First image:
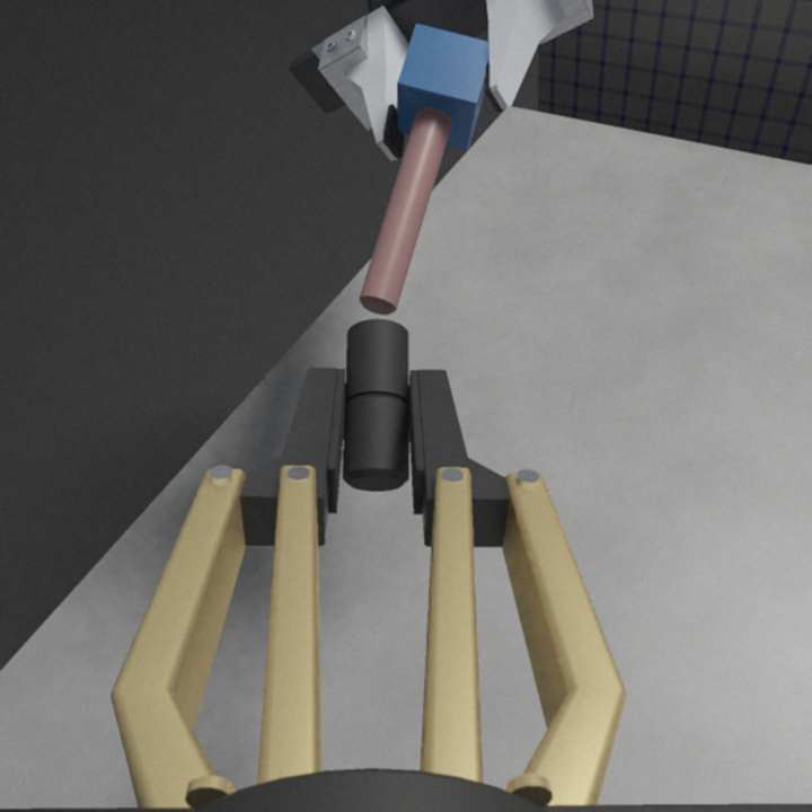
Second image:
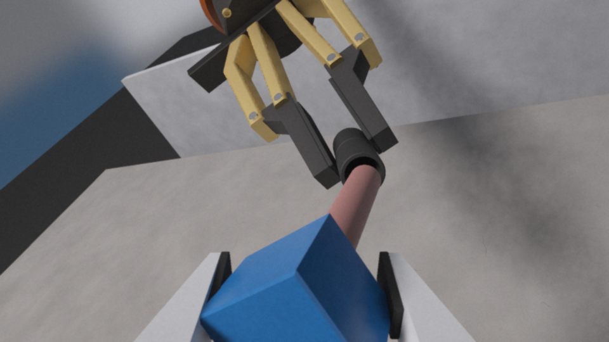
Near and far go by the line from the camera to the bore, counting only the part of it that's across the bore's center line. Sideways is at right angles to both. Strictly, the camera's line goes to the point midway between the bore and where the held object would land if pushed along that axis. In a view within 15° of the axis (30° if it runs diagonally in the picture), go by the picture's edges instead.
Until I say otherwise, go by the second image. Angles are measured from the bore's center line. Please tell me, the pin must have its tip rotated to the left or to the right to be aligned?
To the left.
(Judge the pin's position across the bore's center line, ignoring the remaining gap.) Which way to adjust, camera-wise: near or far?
Far.
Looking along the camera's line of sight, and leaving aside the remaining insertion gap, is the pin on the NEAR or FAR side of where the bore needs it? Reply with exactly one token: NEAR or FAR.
NEAR
